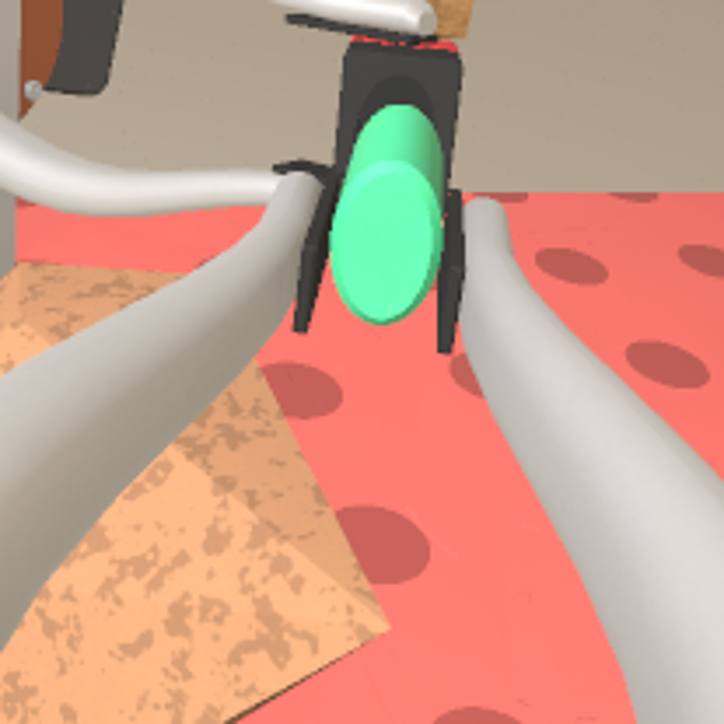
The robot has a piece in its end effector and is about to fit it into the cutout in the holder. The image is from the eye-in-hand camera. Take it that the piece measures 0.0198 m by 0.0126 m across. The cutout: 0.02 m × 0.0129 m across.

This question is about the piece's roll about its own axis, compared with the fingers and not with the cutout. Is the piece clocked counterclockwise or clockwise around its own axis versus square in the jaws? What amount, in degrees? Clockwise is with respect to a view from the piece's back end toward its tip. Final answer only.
Counterclockwise, 2 deg

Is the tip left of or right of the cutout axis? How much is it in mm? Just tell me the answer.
Right, 0.5 mm

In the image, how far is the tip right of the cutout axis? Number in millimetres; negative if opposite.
0.5

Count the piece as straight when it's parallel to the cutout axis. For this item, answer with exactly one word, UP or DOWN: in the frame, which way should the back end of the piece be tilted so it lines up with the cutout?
UP

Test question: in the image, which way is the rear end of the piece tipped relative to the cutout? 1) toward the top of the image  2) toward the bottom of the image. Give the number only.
2
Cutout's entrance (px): (395, 137)
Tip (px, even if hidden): (396, 172)
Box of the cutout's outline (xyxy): [354, 74, 436, 197]
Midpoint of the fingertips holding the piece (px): (389, 216)
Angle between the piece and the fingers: 0 deg
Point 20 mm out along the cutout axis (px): (393, 163)
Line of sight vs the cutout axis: 11 deg
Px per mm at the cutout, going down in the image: 6.2
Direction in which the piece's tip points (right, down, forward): [0.07, -0.31, 0.95]
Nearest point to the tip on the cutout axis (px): (392, 176)
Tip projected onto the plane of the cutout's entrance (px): (398, 134)
